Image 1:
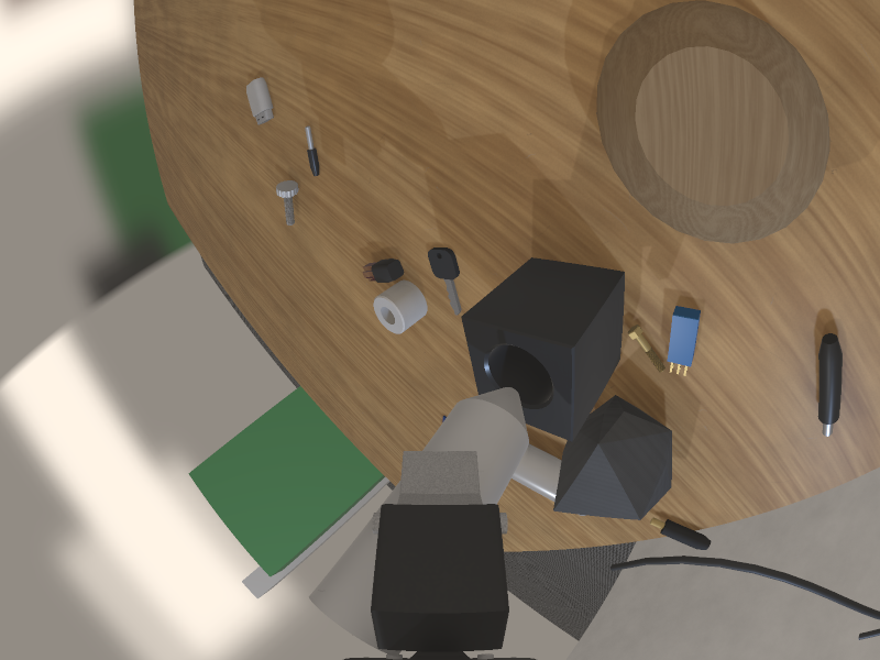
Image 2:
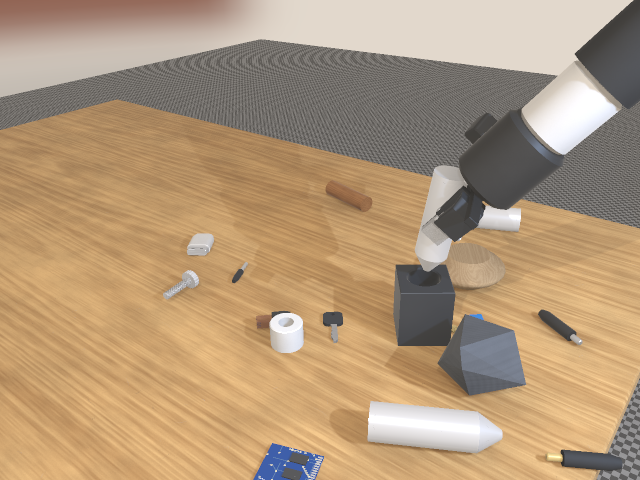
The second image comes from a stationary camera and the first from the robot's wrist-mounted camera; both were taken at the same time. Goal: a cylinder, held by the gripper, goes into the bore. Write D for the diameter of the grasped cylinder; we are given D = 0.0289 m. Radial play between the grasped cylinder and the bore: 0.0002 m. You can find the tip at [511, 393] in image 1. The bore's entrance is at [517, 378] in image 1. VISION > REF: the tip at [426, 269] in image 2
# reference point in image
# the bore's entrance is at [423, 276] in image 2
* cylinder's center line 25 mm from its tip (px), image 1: [479, 445]
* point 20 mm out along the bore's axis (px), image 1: [487, 412]
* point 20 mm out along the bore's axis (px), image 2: [425, 257]
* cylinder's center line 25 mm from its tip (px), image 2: [432, 245]
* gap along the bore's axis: 8 mm
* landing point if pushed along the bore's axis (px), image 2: [426, 276]
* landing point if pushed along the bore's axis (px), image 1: [522, 380]
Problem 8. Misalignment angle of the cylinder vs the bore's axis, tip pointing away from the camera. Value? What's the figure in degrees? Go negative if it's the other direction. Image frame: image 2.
1
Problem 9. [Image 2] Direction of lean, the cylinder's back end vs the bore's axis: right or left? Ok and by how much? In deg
right, 8°
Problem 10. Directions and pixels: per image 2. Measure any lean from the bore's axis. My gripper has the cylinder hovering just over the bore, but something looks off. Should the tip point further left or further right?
Further right.
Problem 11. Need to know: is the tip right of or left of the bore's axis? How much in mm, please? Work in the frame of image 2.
right, 2 mm
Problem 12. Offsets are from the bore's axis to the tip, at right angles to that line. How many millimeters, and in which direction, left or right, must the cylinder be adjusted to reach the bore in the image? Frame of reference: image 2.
2 mm, left
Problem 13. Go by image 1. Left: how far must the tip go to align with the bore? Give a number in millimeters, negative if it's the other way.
2
